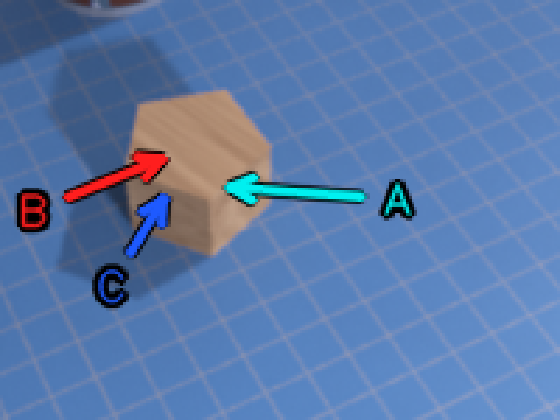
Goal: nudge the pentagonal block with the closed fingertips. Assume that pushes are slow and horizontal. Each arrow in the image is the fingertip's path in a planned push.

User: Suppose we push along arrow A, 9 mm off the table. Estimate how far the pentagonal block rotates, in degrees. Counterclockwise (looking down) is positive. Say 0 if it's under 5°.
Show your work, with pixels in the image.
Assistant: The push goes from (360, 196) to (230, 187).
In the image, it goes mostly left.
The center of mass is at (195, 170). Projected to the push's height, it's at (196, 184).
The push's line passes through the center of mass.
Pushing left, through the center of mass, slides it with almost no turn.
Answer: 0
